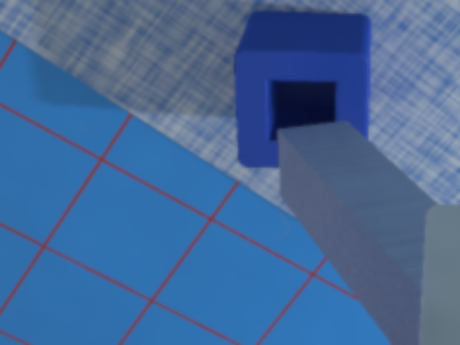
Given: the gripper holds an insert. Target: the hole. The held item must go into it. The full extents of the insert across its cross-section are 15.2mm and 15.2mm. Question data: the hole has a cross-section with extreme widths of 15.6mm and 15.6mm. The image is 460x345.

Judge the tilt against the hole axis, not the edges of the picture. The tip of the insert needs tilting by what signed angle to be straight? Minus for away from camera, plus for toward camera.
+12°
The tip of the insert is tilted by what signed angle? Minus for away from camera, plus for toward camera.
-12°
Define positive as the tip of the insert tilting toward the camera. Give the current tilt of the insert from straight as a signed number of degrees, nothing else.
-12
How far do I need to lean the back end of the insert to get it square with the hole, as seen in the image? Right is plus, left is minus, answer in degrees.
-20°
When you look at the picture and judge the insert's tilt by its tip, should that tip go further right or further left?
The tip should go further right.
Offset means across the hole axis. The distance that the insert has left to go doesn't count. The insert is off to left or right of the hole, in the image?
Right
